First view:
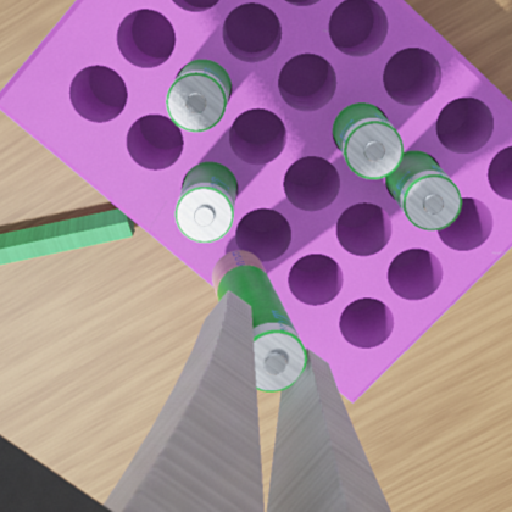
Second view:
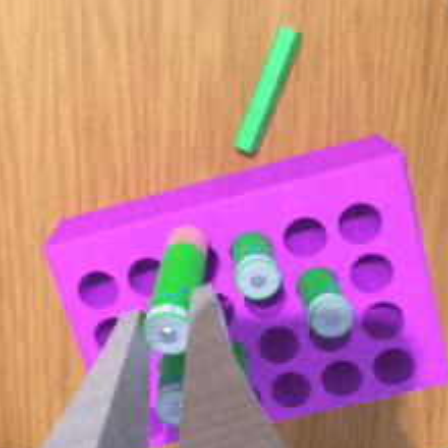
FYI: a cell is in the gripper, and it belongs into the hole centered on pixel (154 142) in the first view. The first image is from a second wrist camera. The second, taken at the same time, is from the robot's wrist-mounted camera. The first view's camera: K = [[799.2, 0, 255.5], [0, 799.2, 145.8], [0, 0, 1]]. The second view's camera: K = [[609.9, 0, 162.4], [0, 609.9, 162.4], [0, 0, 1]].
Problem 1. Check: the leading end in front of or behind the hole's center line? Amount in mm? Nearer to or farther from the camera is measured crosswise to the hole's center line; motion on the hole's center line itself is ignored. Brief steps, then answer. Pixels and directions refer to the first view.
The first view: leading end at (237, 275), hole at (154, 142)
The second view: leading end at (187, 242), hole at (305, 237)
Let g be the gap along the axis, d the offset away from the first view's camera, and s the offset to the right in the first view
s ≈ 30.2 mm
In the first view it looks 19.6 mm out along the axis: 0.24 g + 0.93 d - 0.28 s = 19.6
In the second view it looks -14.3 mm out along the axis: 0.39 g - 0.88 d + 0.28 s = -14.3
Solving: g = 6.1 mm, d = 28.6 mm
So: behind, 28.6 mm

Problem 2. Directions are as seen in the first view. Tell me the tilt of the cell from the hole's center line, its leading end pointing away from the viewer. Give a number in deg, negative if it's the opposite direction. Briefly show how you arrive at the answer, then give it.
Leading end at (237, 275)
50 mm back along its center line: (274, 362)
If it were straight, that would be at (232, 364)
The difference has a component of 9.7 px toward the viewer
At about 4.44 px/mm, that's 9.7 / 4.44 = 2.2 mm
Its back end leans asin(2.2 / 50) = 3° that way, so its leading end points away from the viewer
So: 3

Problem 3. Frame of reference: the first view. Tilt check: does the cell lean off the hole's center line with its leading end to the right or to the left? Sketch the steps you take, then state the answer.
Leading end at (237, 275)
50 mm back along its center line: (274, 362)
If it were straight, that would be at (232, 364)
The difference has a component of 39.8 px to the right
At about 4.78 px/mm, that's 39.8 / 4.78 = 8.3 mm
Its back end leans asin(8.3 / 50) = 10° that way, so its leading end points to the left
So: left

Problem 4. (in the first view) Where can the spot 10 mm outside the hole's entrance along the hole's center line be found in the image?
(150, 150)

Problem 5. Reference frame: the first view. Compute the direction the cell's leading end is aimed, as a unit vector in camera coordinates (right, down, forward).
[-0.17, -0.21, 0.96]

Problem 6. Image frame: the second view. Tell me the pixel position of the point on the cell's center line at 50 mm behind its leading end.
(168, 334)

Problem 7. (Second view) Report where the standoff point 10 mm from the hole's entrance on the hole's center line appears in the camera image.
(310, 248)

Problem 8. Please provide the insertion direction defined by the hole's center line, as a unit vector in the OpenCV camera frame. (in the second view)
[0.06, -0.24, 0.97]

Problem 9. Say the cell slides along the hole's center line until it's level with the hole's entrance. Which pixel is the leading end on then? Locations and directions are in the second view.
(188, 236)

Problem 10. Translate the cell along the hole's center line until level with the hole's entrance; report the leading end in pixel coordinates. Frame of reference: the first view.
(238, 266)

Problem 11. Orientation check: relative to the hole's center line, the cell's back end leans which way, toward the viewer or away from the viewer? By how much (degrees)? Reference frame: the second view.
away, 7°

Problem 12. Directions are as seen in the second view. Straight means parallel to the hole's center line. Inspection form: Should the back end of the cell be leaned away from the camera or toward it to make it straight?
The back end should be leaned 7° toward the camera.
